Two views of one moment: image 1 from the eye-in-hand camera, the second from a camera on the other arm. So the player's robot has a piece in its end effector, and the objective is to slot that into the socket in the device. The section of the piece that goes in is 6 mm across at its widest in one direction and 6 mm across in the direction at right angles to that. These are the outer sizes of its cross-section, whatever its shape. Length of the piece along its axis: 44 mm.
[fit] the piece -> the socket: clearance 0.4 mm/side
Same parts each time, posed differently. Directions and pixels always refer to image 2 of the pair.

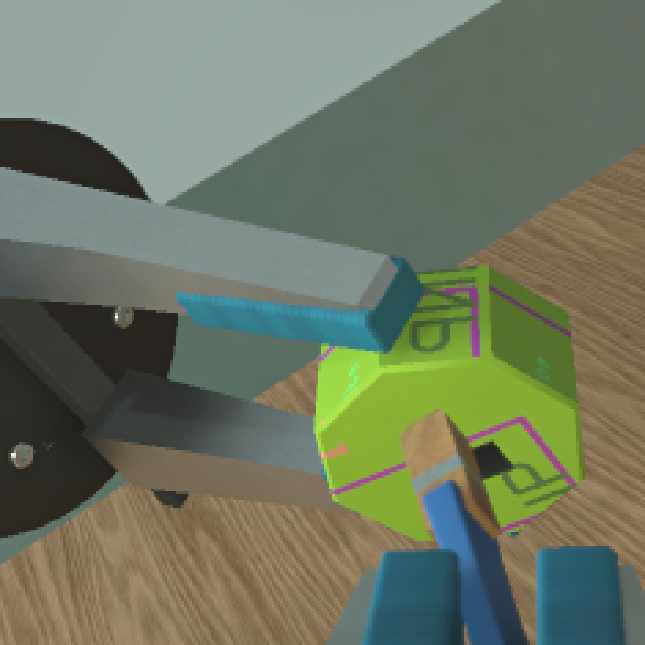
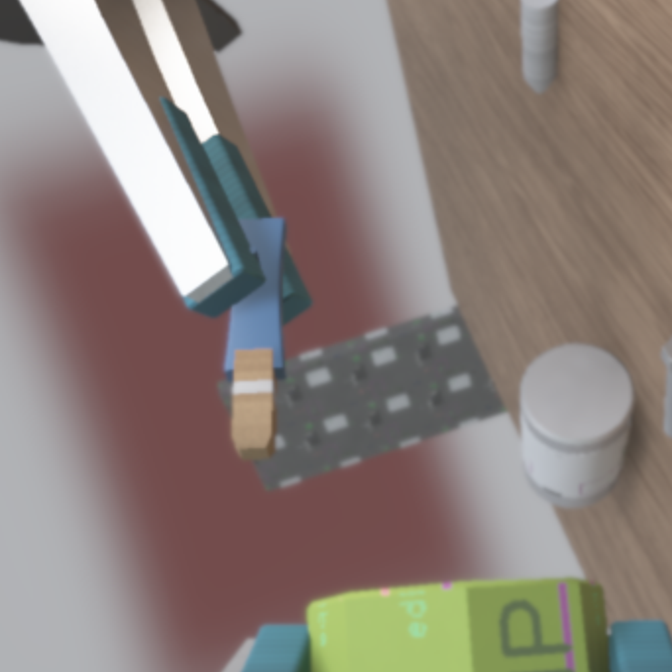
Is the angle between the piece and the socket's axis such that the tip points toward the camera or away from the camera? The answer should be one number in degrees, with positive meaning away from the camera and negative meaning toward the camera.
-14

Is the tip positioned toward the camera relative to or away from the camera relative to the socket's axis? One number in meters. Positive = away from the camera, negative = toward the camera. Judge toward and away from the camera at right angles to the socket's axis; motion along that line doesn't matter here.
+0.0110

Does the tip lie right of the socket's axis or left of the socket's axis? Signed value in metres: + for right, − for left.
-0.0315

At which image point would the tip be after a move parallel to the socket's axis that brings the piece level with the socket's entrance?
(258, 611)

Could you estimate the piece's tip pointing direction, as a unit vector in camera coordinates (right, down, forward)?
[0.08, 0.88, -0.47]

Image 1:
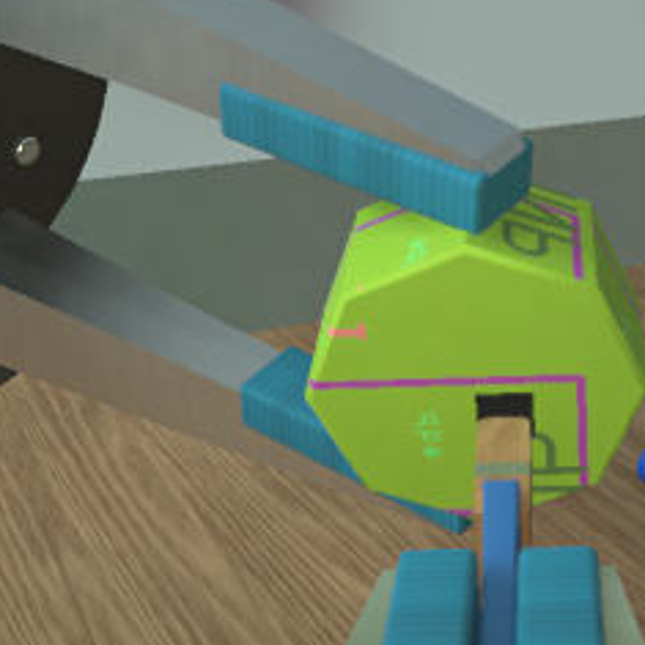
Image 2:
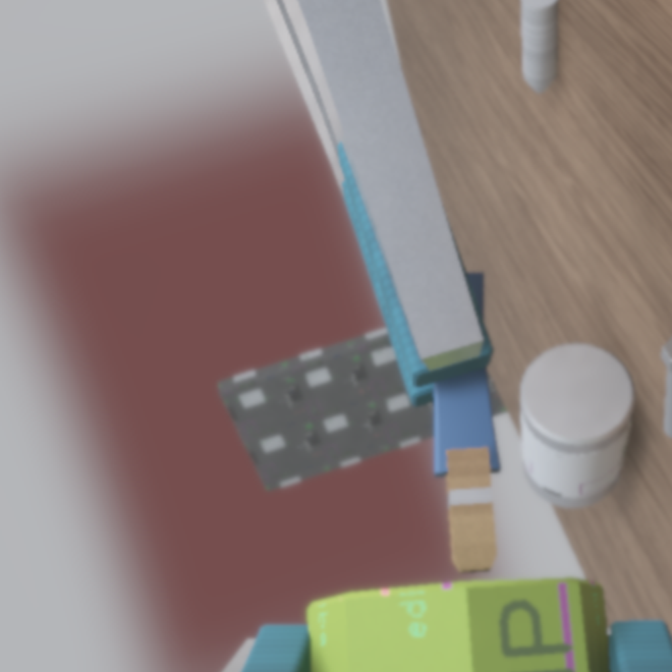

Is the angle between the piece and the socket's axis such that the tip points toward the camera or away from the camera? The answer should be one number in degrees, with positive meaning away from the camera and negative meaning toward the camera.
0

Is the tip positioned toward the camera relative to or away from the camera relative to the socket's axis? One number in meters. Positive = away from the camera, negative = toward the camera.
0.0000

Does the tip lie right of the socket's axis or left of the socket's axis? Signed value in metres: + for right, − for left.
0.0000

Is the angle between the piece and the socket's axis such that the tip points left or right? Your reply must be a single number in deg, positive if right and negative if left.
0

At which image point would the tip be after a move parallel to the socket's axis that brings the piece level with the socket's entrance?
(477, 591)

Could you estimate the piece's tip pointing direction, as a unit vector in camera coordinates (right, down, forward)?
[0.07, 0.97, -0.25]

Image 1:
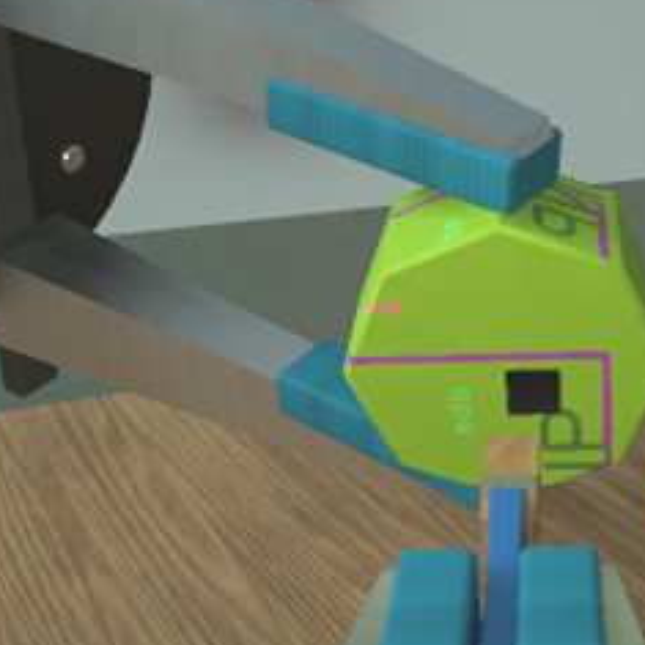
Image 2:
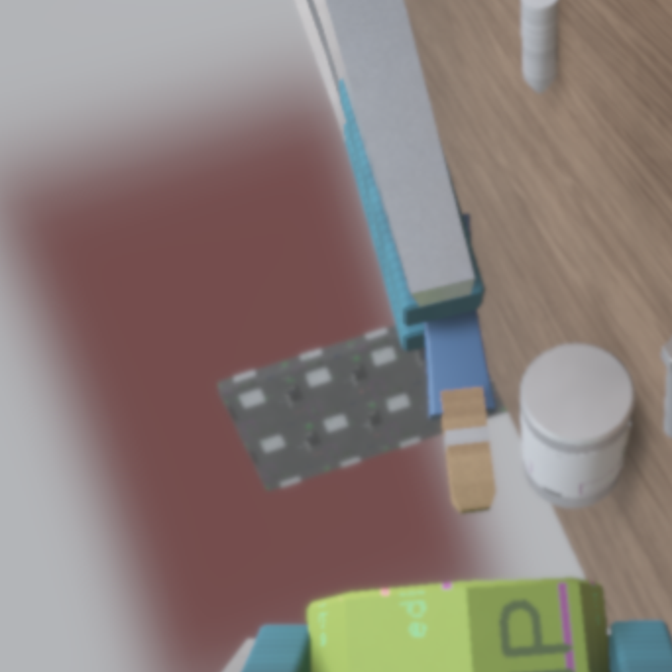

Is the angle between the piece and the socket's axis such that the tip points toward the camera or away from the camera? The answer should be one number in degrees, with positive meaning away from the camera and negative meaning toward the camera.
+1

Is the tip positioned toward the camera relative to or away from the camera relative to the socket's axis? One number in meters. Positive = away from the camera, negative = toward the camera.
-0.0022

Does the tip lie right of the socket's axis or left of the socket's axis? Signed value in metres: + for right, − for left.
+0.0007

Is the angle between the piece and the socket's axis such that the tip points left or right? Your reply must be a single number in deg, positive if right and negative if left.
+3

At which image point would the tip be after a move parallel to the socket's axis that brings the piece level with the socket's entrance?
(481, 590)

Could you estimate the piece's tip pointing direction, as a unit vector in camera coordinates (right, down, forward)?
[0.12, 0.96, -0.23]

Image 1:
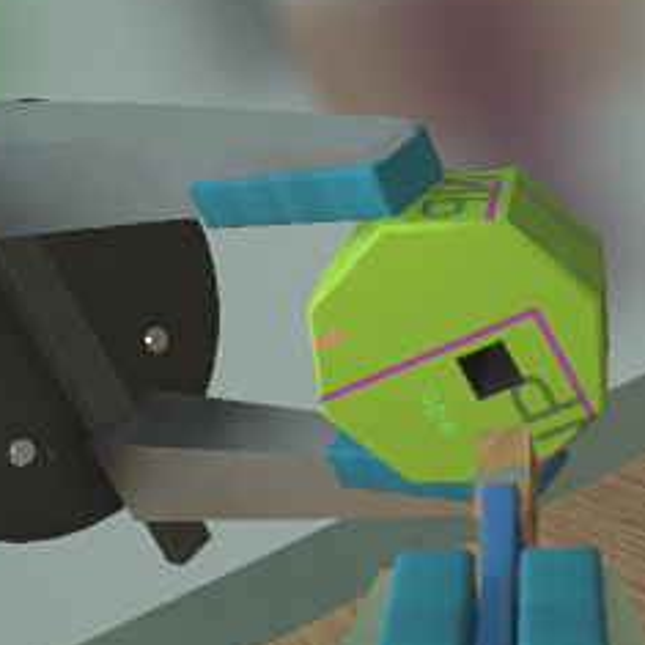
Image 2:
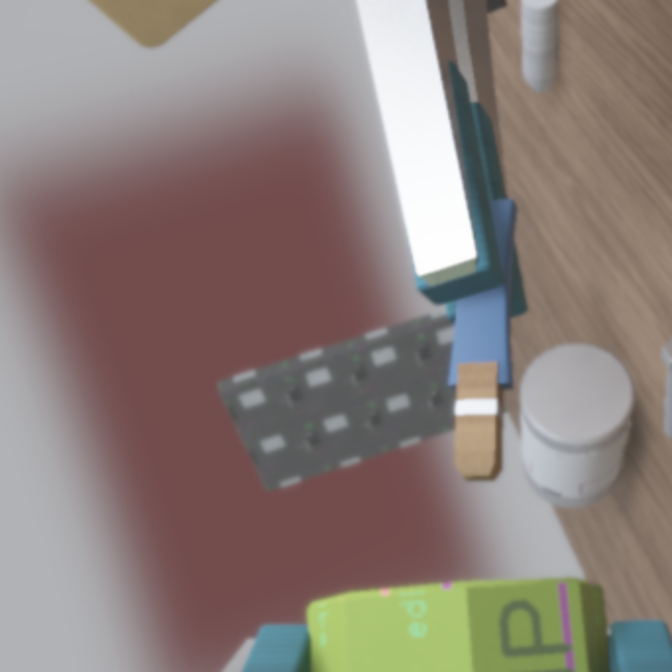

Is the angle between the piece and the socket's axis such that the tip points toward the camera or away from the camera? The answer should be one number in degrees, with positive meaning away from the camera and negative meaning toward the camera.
-1

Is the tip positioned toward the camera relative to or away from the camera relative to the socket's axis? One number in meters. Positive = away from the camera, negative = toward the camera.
+0.0034

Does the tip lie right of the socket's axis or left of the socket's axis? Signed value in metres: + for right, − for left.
+0.0015

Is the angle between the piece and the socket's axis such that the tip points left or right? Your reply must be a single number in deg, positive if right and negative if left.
-6

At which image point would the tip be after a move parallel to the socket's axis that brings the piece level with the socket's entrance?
(487, 592)

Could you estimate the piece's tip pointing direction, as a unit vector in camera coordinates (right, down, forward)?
[-0.04, 0.96, -0.27]

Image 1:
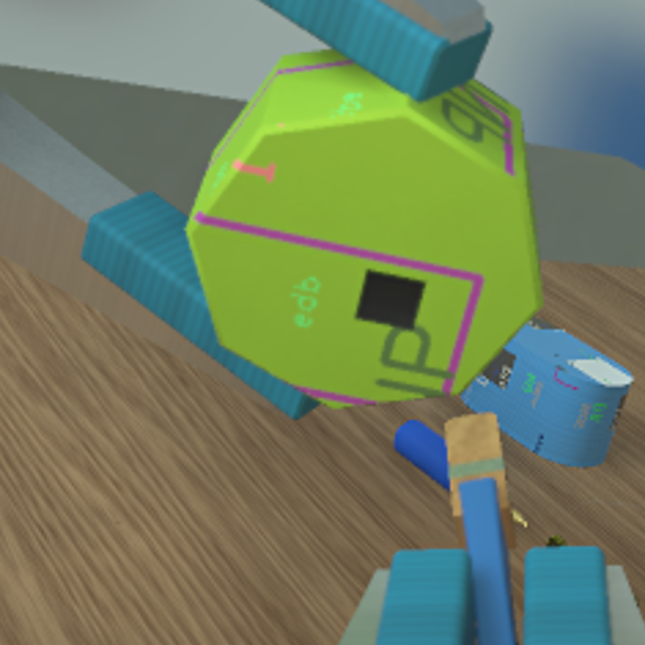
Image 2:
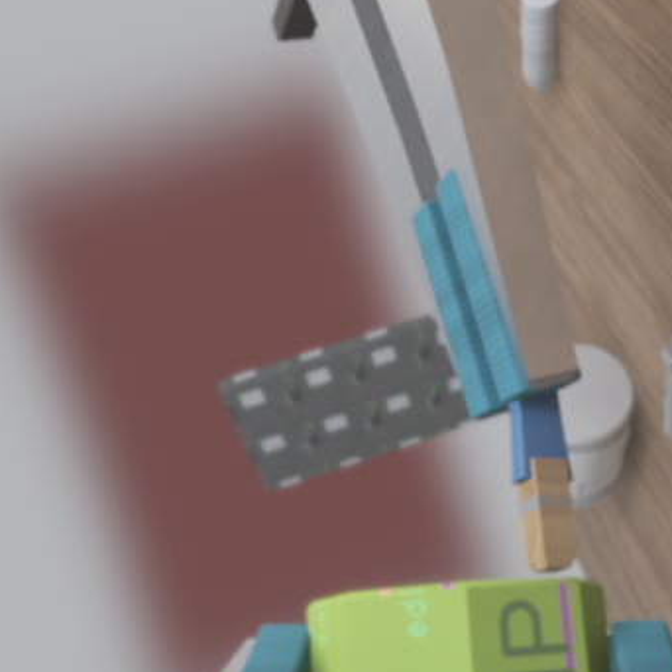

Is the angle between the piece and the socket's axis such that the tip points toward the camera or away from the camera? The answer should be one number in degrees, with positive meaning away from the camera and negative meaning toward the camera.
-4

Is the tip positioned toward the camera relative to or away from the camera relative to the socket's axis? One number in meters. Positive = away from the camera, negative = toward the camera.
+0.0142

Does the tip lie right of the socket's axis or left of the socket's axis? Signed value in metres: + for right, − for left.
+0.0113

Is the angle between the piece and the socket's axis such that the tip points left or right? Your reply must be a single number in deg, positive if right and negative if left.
0

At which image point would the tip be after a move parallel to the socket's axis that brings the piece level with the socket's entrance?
(554, 591)

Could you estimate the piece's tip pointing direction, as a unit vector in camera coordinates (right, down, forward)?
[0.07, 0.94, -0.32]
